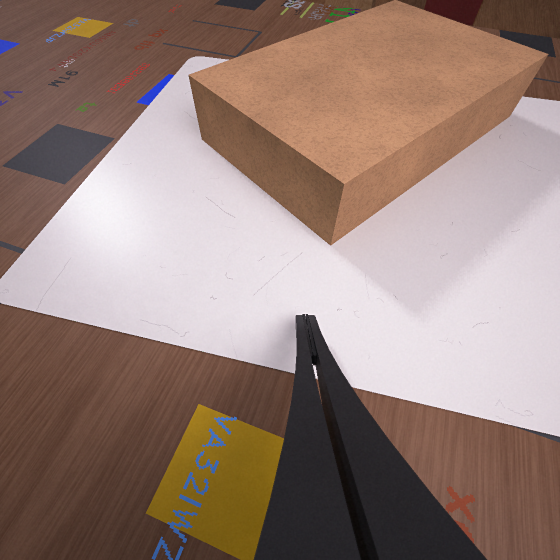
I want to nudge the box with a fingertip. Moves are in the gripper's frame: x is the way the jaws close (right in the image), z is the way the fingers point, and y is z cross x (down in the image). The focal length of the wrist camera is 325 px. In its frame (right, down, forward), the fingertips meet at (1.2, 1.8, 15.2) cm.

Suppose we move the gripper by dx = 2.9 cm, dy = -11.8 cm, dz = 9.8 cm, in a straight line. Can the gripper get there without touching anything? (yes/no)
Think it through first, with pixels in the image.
Path of the gripper's tip: (304, 318) to (343, 77)
Height above the table: 0.9 cm to 4.6 cm
After 5.7 cm, a finger hits the box at (329, 210).
Answer: no

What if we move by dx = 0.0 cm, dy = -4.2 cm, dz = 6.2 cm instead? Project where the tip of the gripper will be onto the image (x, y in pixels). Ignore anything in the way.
(298, 208)

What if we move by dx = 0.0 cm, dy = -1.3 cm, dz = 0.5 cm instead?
(304, 288)
